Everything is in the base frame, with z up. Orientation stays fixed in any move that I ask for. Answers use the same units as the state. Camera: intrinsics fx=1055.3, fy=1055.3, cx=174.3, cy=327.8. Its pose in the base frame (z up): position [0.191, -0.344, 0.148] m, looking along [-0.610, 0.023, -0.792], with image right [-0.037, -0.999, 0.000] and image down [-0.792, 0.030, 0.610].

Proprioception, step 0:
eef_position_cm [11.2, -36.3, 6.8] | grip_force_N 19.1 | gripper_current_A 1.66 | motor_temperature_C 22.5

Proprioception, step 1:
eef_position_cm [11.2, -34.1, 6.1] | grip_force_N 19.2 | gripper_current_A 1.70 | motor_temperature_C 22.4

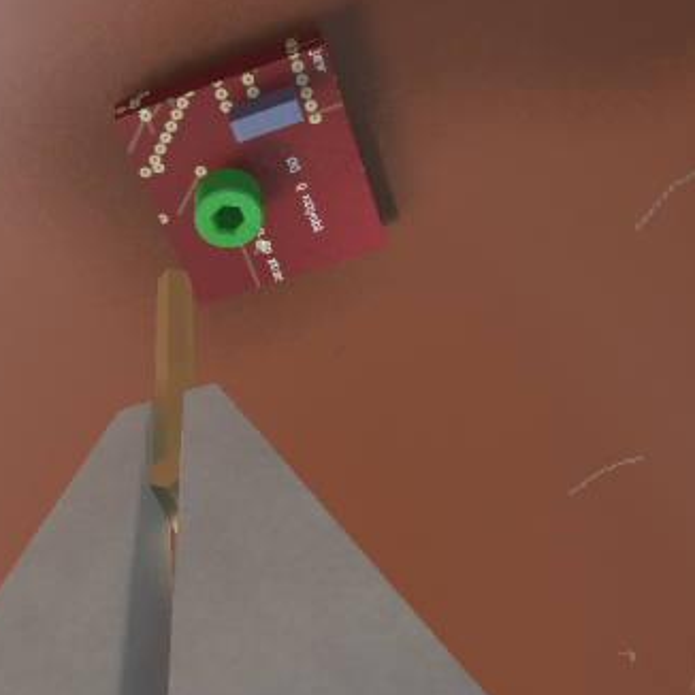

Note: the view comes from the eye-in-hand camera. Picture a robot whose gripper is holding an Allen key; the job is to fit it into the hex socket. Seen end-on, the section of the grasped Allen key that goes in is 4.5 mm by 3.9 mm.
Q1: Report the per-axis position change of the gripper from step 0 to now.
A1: [0.0, 2.2, -0.7]

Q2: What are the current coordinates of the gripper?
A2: [11.2, -34.1, 6.1]

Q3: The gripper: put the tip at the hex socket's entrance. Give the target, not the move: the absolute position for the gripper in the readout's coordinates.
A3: [10.6, -34.9, 3.7]
